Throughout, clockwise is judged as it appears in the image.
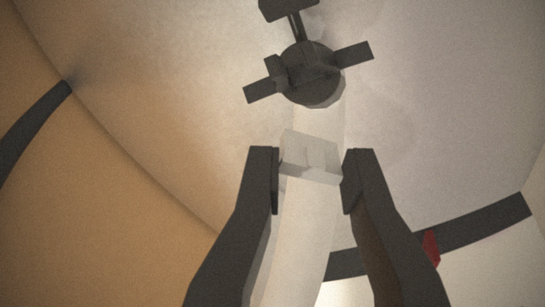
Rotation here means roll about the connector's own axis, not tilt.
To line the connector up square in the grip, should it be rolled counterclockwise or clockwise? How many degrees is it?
Counterclockwise, 18.6 degrees
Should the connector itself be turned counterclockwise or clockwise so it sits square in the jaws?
Counterclockwise
